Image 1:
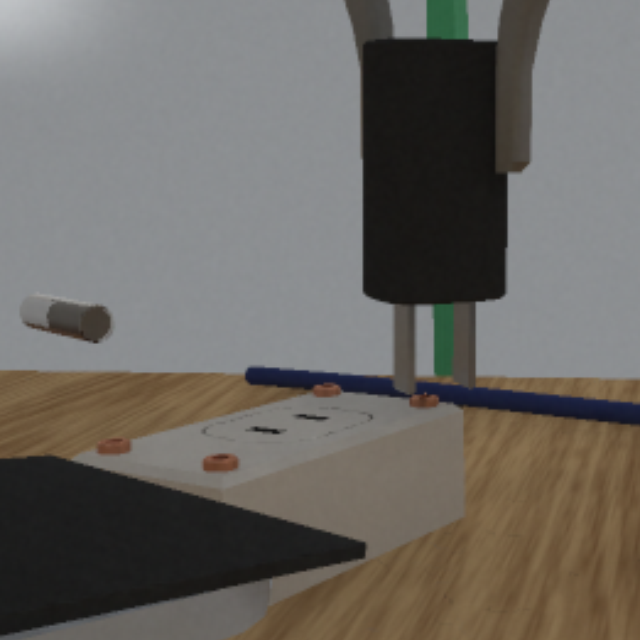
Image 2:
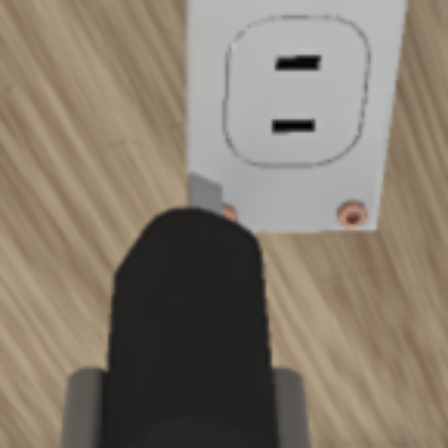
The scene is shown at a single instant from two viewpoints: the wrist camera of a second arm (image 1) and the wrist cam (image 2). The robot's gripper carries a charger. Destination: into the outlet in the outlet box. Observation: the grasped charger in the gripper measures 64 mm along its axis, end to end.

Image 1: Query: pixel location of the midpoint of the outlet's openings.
(289, 423)
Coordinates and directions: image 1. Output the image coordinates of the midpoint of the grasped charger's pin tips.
(434, 388)
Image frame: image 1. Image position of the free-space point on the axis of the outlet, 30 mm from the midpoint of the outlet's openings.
(283, 261)
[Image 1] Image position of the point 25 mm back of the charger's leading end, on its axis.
(434, 256)
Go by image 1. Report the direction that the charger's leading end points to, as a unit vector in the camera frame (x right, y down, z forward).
[-0.01, 0.99, 0.14]
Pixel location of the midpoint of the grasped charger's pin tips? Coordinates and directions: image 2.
(186, 205)
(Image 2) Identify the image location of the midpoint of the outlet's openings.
(295, 95)
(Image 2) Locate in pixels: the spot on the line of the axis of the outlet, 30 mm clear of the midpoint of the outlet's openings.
(319, 197)
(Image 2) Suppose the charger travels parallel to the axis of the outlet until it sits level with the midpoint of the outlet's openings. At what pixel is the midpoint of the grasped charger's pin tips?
(185, 189)
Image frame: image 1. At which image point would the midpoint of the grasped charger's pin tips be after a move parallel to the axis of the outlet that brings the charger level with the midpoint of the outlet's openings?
(434, 414)
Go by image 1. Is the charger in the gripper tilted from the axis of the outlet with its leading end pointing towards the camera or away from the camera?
away
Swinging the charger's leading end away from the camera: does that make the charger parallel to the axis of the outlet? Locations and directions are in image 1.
no
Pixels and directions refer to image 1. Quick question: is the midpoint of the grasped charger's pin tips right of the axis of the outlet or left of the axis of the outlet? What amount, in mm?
27 mm right
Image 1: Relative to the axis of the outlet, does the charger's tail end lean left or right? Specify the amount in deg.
1 degree right
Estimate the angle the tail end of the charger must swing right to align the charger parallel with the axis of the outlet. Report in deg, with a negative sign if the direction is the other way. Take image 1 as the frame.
-1
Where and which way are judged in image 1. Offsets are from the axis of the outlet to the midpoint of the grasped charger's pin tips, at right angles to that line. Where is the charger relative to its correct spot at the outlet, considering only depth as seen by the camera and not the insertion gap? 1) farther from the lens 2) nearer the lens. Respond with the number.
1
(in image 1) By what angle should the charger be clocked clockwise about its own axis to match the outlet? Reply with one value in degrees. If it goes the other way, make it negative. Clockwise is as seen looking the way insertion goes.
-29
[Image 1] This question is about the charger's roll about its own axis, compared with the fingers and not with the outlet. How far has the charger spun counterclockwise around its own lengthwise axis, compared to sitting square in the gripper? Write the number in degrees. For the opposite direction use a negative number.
-29
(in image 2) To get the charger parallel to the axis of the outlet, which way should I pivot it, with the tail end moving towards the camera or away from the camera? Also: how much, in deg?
1 degree away
